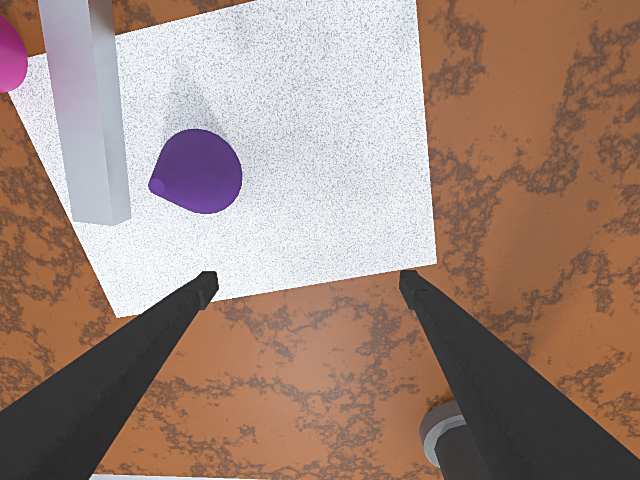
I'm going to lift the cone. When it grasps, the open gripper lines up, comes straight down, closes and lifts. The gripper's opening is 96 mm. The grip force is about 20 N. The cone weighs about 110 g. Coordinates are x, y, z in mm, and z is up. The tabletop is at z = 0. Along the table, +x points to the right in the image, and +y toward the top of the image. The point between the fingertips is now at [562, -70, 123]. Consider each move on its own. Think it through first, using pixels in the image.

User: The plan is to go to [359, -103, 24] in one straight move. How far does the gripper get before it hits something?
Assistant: Path of the gripper's tip: [308, 279] to [85, 261]
Height above the table: 123 mm to 24 mm
Nothing is in the way.
Answer: All the way

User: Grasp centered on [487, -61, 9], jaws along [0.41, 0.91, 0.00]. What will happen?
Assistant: Open fingertips: [213, 257] and [248, 160]
Their height above the table: 9 mm
Way in: clear.
The fingers overlap it by 1 mm from their tips.
They only catch its edge, so the first finger pushes it aside.
Answer: A finger catches its edge, and pushes it aside.

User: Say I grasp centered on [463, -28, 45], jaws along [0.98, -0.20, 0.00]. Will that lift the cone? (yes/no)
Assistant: Open fingertips: [111, 165] and [242, 192]
Their height above the table: 45 mm
Way in: clear.
The fingers overlap it by 29 mm from their tips.
Width at the pads: 34 mm
Once gripped, the pads press on it about 25° from head-on.
Weight: about 110 g
Center of mass: [190, 176], 2 mm horizontally from the middle of where it's gripped
The pads can hold that.
Answer: yes

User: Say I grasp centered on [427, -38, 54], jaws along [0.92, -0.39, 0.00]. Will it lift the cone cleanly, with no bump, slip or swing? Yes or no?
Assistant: Open fingertips: [56, 168] and [189, 219]
Their height above the table: 54 mm
Way in: clear.
Between the pads: nothing. They close 4 mm to the side of it.
Answer: No

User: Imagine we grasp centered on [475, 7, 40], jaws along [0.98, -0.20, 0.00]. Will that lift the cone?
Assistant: Open fingertips: [121, 113] and [256, 142]
Their height above the table: 40 mm
Way in: clear.
Between the pads: nothing. They close 15 mm to the side of it.
Answer: No.

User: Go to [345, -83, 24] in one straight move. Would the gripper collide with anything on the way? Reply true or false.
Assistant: Path of the gripper's tip: [308, 279] to [63, 239]
Height above the table: 123 mm to 24 mm
Nothing is in the way.
Answer: false

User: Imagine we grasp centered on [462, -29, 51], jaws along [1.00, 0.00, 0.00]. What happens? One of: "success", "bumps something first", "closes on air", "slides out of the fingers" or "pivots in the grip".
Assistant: Open fingertips: [106, 181] and [239, 182]
Their height above the table: 51 mm
Way in: clear.
The fingers overlap it by 22 mm from their tips.
Width at the pads: 29 mm
Once gripped, the pads press on it about 25° from head-on.
Weight: about 110 g
Center of mass: [190, 176], 0 mm horizontally from the middle of where it's gripped
The pads can hold that.
Answer: success
